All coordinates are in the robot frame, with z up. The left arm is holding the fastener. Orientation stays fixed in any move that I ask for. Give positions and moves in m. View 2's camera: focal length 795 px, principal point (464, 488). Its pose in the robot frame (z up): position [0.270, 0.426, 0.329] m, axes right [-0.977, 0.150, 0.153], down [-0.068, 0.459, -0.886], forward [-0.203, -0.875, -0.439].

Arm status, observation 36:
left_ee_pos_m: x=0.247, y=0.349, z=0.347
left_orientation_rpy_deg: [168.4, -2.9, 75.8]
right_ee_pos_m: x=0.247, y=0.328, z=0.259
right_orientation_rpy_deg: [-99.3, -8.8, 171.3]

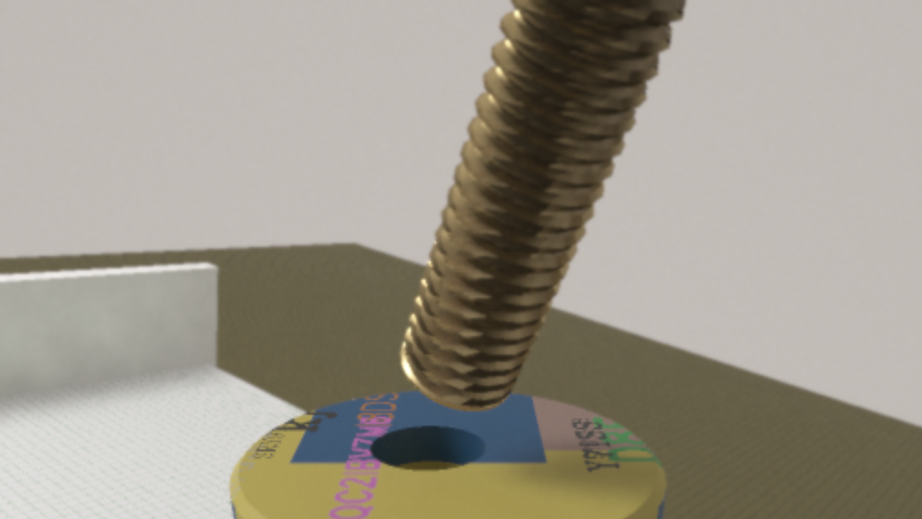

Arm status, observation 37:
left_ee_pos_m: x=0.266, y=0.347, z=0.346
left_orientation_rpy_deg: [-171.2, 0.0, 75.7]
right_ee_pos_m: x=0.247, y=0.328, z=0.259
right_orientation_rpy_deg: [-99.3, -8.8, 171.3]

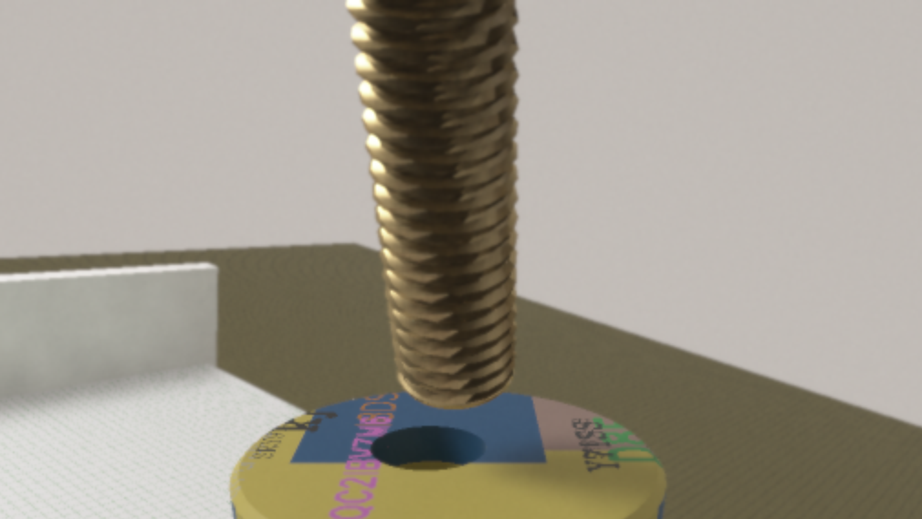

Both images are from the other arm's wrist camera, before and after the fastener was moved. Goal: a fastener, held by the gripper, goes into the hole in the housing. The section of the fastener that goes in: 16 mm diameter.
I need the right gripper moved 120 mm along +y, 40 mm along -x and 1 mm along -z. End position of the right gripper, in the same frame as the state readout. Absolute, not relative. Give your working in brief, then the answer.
Now at x=0.247, y=0.328, z=0.259
Move by x=-0.040, y=0.120, z=-0.001
x: 0.247 - 0.040 = 0.207
y: 0.328 + 0.120 = 0.448
z: 0.259 - 0.001 = 0.258
Answer: x=0.207, y=0.448, z=0.258

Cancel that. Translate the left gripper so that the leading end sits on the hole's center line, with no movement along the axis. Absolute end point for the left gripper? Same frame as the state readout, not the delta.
x=0.270, y=0.343, z=0.345
